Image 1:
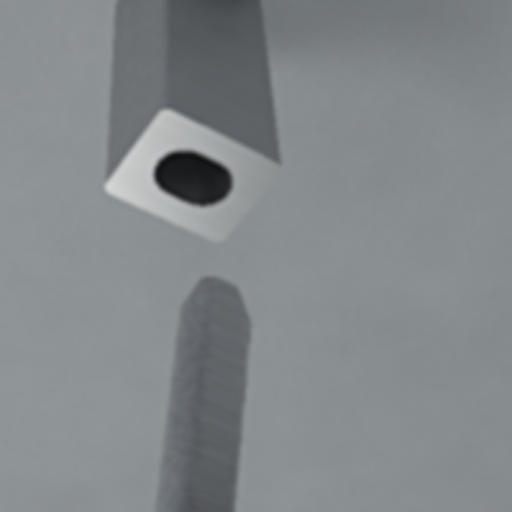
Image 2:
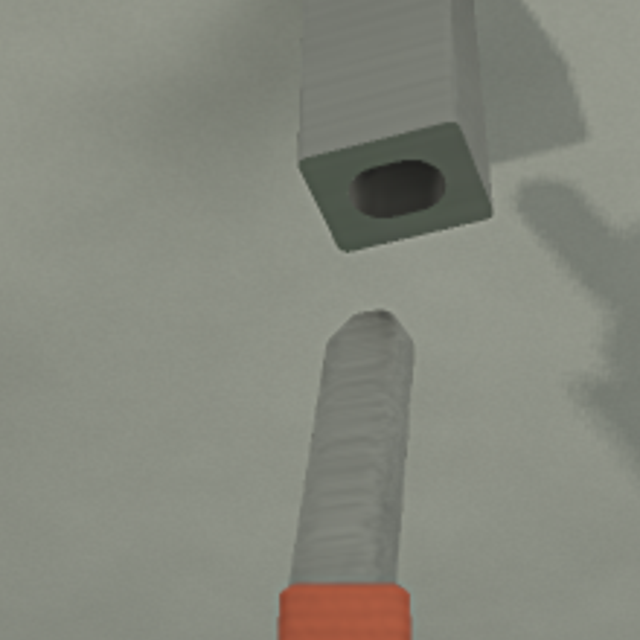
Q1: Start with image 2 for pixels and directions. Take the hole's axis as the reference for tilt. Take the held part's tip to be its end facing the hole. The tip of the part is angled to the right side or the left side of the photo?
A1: It is angled to the right side.
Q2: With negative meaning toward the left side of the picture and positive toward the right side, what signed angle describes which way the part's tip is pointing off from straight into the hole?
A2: +4°
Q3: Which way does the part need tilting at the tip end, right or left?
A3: Left
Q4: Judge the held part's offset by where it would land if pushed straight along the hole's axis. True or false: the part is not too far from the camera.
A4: False
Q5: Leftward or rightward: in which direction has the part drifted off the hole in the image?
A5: Leftward
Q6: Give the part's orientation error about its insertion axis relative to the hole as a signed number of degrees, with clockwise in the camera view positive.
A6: 4°
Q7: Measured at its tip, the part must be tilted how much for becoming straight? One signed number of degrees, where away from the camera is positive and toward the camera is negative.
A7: -13°
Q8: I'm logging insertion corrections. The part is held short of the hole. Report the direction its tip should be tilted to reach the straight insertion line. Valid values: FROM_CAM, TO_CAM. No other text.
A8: TO_CAM
